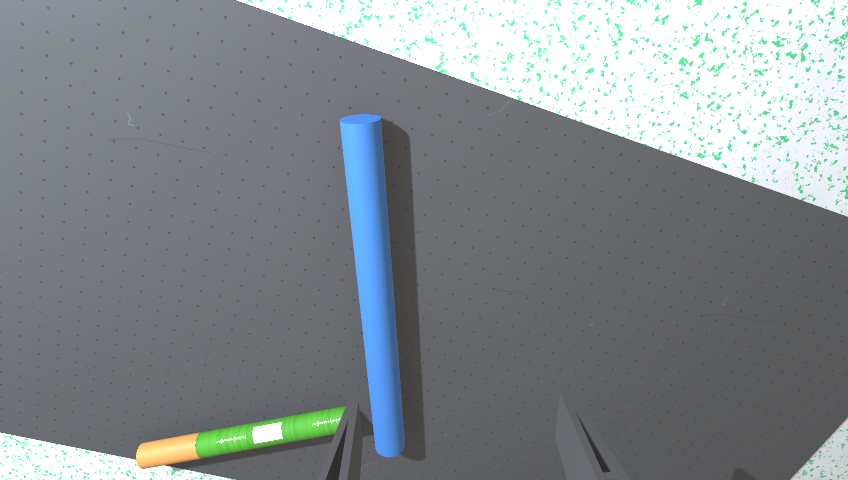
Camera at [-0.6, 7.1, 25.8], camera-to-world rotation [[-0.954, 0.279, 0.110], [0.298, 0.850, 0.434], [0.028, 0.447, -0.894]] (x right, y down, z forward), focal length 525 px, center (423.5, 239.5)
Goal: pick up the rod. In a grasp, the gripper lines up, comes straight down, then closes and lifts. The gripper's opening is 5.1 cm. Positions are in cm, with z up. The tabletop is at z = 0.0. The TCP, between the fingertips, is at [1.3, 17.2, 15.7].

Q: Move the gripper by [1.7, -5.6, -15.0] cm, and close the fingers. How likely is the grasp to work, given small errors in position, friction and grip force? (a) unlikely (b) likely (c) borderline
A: c

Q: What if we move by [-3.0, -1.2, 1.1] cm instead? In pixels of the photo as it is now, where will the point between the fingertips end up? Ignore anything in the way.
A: [578, 386]

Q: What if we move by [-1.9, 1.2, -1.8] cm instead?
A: [526, 387]

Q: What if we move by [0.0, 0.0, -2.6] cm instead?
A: [451, 353]

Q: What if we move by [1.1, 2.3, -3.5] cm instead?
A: [436, 397]

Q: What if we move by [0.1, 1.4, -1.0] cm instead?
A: [467, 428]

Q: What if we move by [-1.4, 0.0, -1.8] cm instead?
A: [500, 359]

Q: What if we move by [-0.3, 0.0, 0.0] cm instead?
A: [470, 416]

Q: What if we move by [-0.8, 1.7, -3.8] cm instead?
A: [486, 361]
